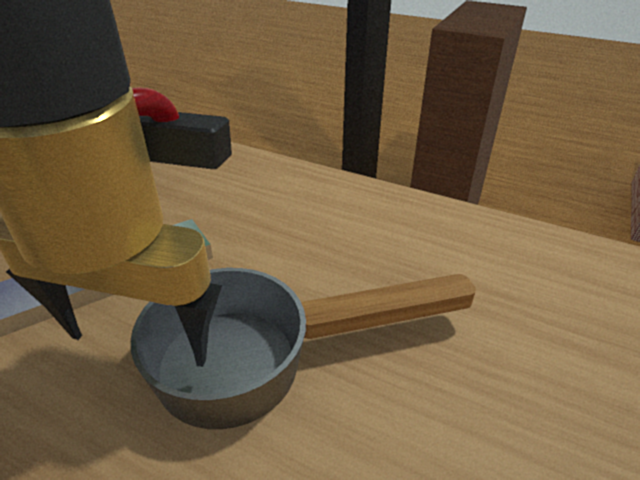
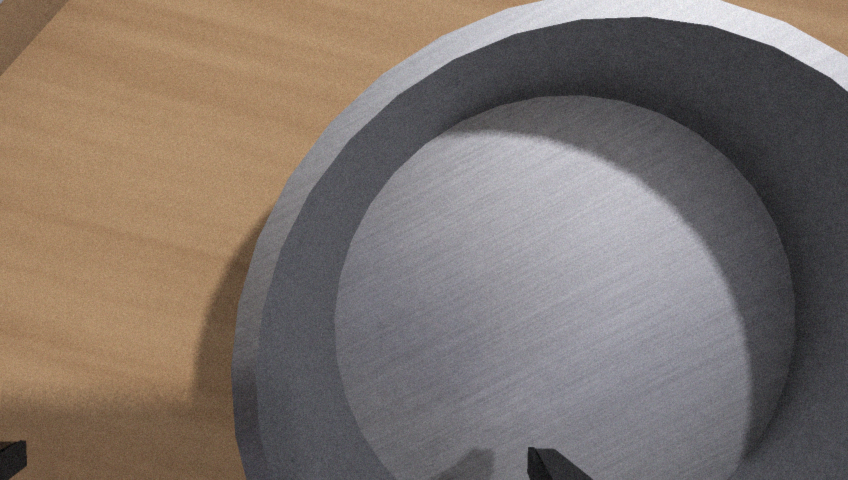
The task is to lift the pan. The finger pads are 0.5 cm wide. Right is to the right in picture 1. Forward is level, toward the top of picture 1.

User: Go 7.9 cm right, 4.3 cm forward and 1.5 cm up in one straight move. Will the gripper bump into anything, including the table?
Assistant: Yes.
